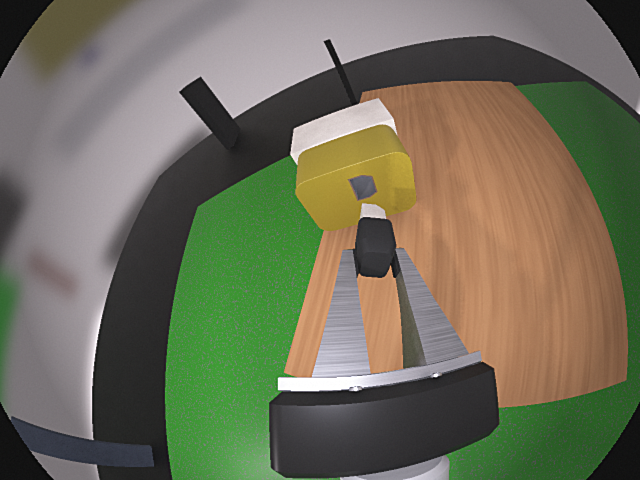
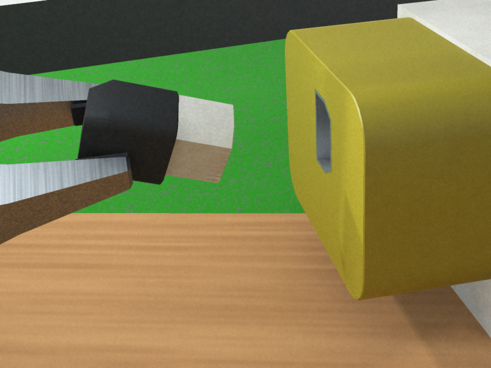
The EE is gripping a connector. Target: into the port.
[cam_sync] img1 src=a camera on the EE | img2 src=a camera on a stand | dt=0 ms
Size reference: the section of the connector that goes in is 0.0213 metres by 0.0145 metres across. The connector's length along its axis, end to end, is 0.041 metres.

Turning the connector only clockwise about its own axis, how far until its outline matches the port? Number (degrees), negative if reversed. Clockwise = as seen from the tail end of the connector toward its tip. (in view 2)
-24
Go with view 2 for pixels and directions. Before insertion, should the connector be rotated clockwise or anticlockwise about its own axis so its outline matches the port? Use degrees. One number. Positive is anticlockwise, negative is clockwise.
+24
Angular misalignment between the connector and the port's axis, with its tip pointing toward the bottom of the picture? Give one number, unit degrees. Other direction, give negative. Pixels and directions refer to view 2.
+17
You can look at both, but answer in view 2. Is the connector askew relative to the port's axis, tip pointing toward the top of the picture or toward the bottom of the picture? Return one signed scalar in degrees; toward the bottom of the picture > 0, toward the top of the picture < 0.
+17
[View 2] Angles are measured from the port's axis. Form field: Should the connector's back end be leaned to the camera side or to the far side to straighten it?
The back end should be leaned 5° to the far side.
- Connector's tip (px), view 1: (371, 218)
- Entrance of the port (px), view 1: (363, 187)
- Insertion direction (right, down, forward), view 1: [-0.03, -0.82, 0.57]
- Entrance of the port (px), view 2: (323, 135)
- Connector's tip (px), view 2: (225, 148)
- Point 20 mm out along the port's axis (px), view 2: (257, 143)
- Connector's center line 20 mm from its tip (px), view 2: (157, 136)
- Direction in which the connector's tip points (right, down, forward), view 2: [0.96, 0.15, 0.23]
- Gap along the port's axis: 30 mm
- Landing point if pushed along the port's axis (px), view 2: (323, 135)
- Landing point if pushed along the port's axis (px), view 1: (363, 187)
